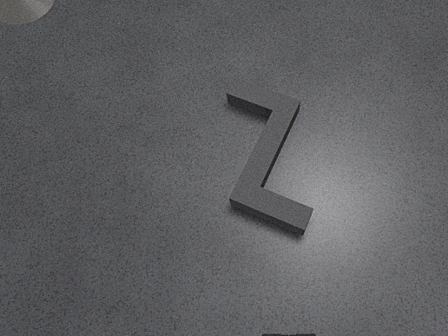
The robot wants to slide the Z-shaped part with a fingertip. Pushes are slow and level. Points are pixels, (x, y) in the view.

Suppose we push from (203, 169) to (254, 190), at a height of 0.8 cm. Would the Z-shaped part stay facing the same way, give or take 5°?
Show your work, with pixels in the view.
In the view, it goes mostly right.
The center of mass is at (266, 151).
The push's line passes below the center of mass.
Pushing right, below the center of mass, turns it counterclockwise.
Answer: No.
